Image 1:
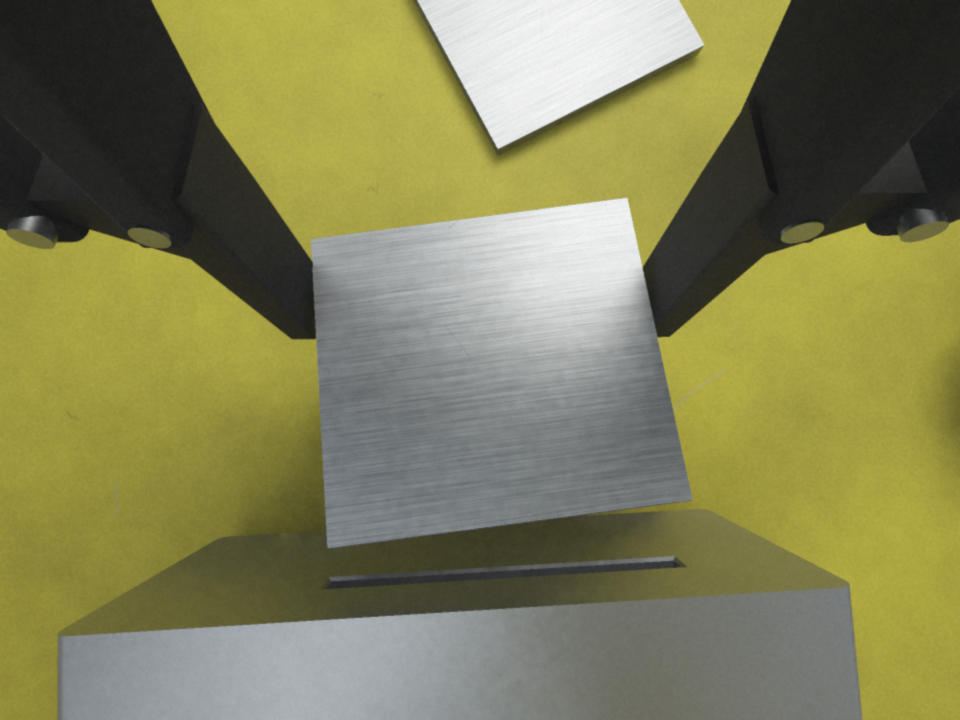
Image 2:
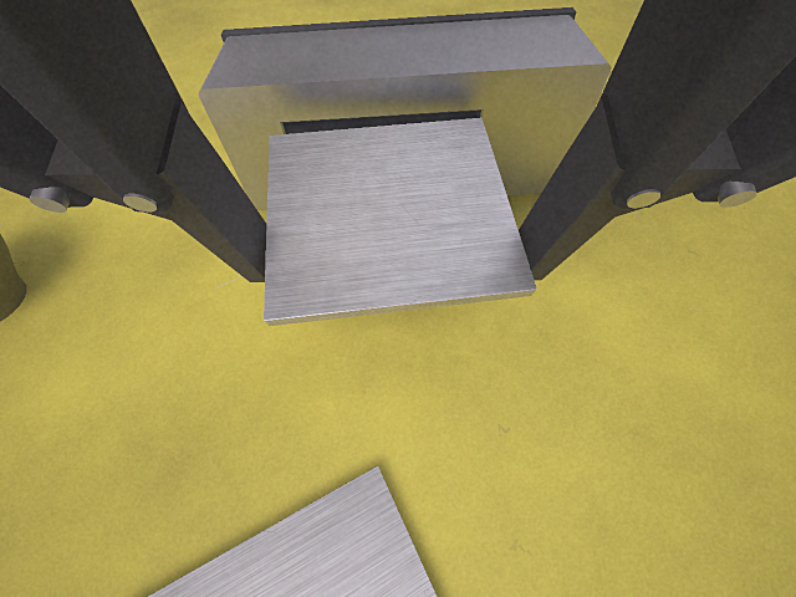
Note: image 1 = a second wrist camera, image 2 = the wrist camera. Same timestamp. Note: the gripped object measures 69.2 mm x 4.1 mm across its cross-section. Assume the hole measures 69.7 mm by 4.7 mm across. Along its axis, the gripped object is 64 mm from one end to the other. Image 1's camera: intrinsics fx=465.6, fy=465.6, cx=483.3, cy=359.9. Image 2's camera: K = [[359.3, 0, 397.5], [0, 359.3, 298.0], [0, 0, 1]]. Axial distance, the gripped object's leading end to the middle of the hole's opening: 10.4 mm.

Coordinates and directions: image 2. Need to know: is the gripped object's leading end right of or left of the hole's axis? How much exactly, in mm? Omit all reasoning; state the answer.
2 mm left
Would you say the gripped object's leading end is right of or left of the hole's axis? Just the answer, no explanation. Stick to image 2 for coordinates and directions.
left
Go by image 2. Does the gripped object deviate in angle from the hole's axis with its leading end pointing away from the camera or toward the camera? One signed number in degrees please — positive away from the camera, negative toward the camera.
-9
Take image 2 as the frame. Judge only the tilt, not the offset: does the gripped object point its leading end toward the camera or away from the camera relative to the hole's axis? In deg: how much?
9 deg toward
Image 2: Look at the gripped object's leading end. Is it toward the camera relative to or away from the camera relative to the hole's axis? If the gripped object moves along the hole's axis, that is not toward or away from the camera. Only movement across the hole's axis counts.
toward
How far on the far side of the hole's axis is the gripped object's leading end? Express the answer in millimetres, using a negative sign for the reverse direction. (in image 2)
-4
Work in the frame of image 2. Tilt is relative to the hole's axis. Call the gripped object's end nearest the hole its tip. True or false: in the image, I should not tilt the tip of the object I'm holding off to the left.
True
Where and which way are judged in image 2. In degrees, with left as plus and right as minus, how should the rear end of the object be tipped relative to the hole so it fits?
+5°
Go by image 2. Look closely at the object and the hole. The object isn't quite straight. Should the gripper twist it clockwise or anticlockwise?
anticlockwise
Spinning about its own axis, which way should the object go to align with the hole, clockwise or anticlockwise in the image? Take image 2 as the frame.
It should go anticlockwise.
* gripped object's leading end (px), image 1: (510, 523)
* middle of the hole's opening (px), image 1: (504, 572)
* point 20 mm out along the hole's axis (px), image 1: (498, 470)
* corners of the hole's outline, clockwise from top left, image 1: (330, 578), (673, 557), (683, 566), (323, 588)
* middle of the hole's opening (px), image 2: (382, 123)
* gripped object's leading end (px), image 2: (377, 131)
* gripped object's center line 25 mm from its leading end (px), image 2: (386, 190)
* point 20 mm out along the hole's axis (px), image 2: (383, 158)
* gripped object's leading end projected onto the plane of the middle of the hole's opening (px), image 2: (377, 114)
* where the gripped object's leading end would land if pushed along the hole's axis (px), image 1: (513, 579)
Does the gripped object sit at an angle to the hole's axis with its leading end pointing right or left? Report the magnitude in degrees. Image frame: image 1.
5 deg right
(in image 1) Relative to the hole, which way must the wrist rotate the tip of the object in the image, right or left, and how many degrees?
Left, 5 degrees
